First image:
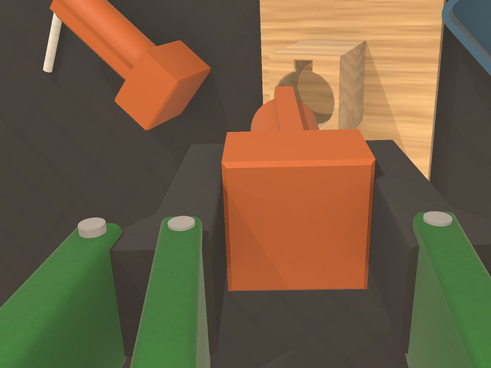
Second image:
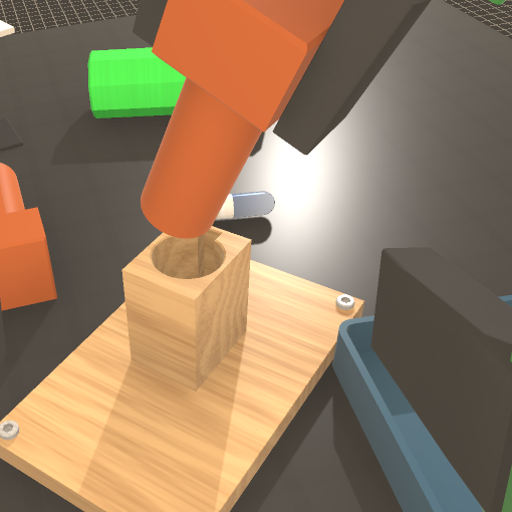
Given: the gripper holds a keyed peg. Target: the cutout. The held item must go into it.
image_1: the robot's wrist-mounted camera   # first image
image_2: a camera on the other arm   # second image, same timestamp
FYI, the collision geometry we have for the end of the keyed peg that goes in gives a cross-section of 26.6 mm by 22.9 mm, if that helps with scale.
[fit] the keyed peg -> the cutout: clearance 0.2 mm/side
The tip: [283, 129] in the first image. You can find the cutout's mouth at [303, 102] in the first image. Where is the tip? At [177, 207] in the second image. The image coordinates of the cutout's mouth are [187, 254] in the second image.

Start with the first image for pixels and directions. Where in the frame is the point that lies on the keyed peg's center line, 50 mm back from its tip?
[292, 187]
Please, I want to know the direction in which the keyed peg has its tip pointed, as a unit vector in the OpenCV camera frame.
[0.02, -0.38, 0.92]
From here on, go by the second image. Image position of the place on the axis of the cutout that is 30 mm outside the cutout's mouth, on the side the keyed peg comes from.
[186, 173]
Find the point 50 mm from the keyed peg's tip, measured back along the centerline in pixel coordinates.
[240, 70]
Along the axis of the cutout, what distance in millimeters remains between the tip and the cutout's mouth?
21 mm
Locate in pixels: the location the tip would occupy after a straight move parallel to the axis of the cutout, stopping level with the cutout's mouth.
[179, 262]
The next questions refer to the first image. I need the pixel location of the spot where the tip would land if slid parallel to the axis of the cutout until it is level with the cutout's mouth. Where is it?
[303, 114]
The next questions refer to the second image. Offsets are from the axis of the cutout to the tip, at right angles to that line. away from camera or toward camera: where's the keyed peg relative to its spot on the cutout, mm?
toward camera, 4 mm
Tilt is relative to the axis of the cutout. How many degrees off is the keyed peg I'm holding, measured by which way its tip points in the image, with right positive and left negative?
-19°
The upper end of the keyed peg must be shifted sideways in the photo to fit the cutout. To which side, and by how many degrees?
Left, 19°
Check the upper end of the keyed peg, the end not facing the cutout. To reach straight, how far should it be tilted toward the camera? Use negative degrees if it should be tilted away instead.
-14°
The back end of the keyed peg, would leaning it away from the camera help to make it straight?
Yes
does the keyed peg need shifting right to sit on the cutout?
yes
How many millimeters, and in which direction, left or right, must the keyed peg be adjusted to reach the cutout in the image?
3 mm, right
